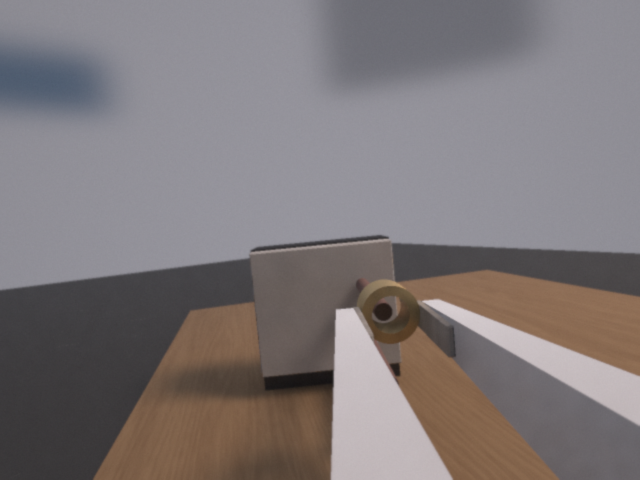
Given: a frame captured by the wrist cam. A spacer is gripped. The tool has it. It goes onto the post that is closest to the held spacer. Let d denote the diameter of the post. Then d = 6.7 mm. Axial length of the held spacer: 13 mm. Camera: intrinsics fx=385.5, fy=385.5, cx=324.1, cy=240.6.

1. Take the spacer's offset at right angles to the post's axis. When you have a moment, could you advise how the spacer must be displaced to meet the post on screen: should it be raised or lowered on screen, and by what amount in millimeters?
Lowered, 2.3 mm
